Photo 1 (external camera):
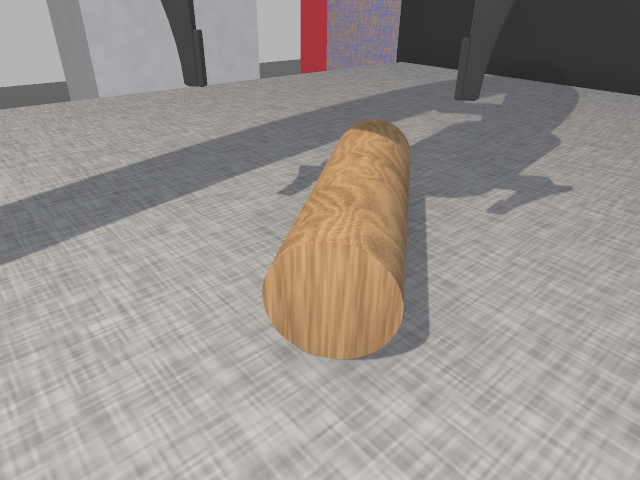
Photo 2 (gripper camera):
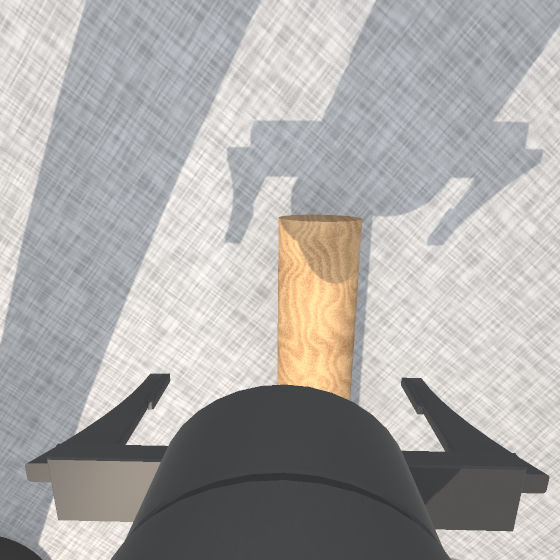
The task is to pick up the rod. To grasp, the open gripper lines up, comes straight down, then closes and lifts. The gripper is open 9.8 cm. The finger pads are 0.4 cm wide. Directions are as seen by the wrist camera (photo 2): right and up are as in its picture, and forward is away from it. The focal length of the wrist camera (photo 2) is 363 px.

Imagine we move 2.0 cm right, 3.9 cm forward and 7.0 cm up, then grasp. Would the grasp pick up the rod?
Yes

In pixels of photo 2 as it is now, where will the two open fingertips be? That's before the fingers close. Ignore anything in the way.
(229, 226) and (413, 227)

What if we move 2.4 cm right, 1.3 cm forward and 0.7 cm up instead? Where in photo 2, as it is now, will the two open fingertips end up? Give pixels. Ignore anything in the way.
(230, 354) and (444, 358)

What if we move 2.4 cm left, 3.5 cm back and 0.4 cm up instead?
(66, 392) and (361, 398)

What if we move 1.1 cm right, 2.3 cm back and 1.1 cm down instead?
(180, 422) and (451, 428)

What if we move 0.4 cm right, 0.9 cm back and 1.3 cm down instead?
(172, 416) and (418, 421)
